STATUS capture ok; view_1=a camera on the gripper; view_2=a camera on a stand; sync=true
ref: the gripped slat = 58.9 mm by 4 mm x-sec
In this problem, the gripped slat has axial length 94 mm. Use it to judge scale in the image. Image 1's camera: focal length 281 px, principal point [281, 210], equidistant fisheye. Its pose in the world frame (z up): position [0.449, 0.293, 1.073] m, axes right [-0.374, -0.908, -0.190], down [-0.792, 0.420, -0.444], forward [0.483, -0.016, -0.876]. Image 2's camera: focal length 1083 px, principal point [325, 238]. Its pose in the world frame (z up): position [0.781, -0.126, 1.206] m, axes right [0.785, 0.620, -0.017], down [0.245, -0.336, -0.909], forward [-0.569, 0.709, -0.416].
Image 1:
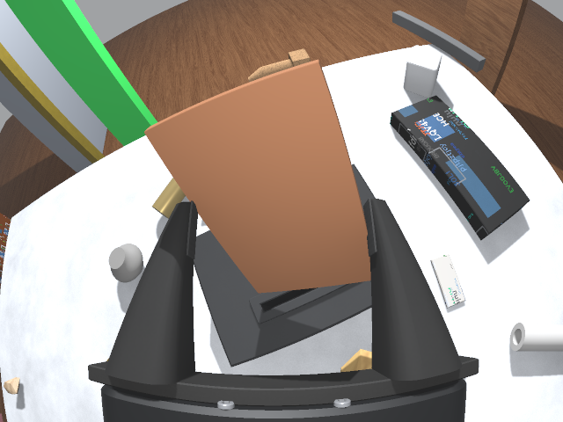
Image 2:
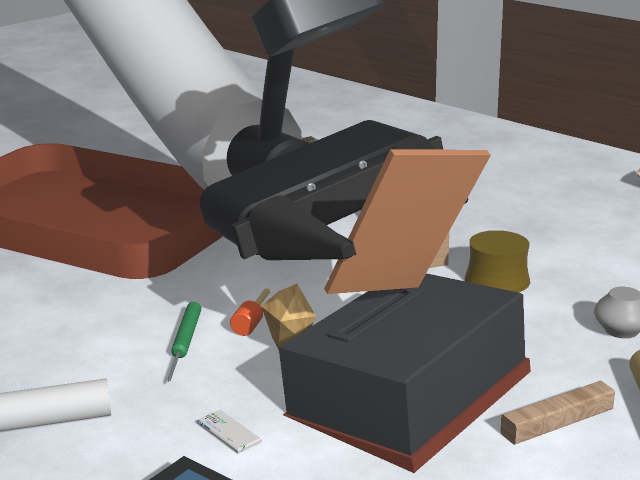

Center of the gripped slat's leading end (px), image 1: [314, 284]
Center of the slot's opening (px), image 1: [313, 285]
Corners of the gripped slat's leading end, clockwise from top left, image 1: [259, 286], [376, 272], [377, 279], [258, 293]
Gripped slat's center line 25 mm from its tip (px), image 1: [298, 251]
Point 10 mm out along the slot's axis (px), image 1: [312, 283]
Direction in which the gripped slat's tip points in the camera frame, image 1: [0.36, 0.72, 0.59]
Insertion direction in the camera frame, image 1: [0.15, 0.36, 0.92]
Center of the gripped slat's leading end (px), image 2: [372, 288]
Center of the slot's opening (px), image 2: [377, 310]
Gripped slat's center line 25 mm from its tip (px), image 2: [389, 254]
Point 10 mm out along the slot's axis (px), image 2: [375, 293]
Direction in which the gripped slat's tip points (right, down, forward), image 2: [-0.33, 0.73, 0.59]
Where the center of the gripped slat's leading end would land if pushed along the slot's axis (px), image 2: [374, 310]
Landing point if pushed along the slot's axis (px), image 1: [315, 287]
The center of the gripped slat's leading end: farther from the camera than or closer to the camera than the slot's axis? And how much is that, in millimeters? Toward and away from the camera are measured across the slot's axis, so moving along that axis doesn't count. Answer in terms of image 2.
0.4 mm farther
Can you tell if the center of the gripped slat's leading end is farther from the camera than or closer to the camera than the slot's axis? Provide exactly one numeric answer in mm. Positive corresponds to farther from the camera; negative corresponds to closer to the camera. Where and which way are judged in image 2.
0.4
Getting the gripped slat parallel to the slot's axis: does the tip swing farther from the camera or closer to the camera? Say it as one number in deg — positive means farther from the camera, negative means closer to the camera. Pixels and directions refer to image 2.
-19
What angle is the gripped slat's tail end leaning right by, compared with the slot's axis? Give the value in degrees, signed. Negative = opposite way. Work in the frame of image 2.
25
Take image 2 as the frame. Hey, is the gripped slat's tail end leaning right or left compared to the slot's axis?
Right
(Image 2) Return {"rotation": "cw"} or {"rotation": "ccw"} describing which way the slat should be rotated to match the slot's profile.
{"rotation": "ccw"}
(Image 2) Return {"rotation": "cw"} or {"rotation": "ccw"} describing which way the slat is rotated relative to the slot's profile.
{"rotation": "cw"}
